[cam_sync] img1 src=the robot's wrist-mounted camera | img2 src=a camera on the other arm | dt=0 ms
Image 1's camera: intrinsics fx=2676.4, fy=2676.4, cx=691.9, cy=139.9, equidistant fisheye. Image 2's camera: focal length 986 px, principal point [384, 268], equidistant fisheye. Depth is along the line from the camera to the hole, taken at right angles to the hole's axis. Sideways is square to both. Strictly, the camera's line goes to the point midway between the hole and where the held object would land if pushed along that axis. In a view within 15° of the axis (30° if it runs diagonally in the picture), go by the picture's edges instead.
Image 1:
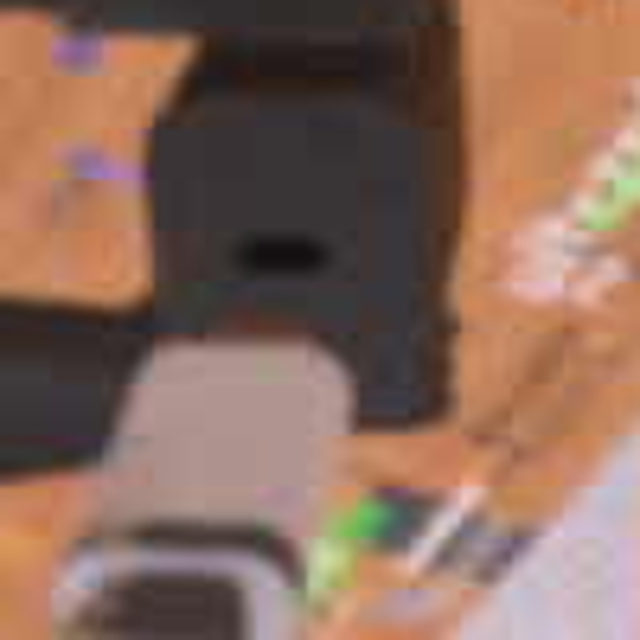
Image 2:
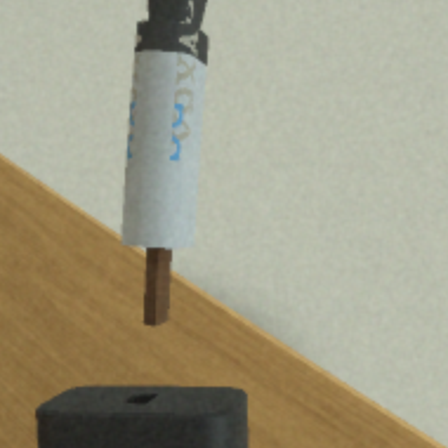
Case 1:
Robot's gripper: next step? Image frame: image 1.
Swing the held part's rear end 4° to the near side, pivoting on its leading end. Turn it 2° counterclockwise, as seen from its rear end. Move the held part 0.8 mm left and 1.9 mm to the near side. Then push it straight in.
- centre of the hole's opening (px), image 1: [283, 255]
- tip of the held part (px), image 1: [266, 331]
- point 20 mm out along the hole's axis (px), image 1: [241, 364]
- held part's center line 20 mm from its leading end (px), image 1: [218, 475]
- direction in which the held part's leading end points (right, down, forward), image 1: [0.00, -0.37, 0.93]
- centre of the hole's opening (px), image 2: [140, 398]
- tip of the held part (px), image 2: [154, 323]
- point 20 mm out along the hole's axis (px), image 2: [137, 233]
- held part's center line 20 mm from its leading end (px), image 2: [164, 156]
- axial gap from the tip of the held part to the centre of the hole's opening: 9.2 mm
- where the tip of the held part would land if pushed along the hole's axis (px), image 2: [156, 398]
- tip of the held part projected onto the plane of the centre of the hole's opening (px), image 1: [284, 282]
